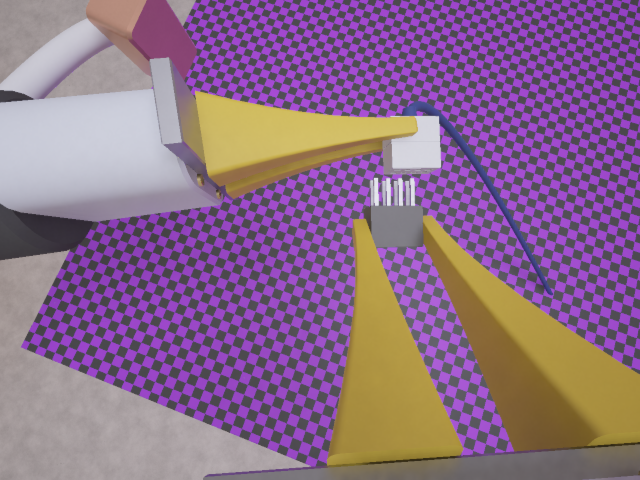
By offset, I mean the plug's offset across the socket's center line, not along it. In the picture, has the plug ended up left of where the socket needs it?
Yes
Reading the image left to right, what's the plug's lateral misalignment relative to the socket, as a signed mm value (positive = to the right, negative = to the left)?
-8.7 mm
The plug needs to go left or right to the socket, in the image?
Right
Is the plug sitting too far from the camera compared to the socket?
No
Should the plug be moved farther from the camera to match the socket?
Yes
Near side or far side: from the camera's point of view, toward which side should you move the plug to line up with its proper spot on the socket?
Far side
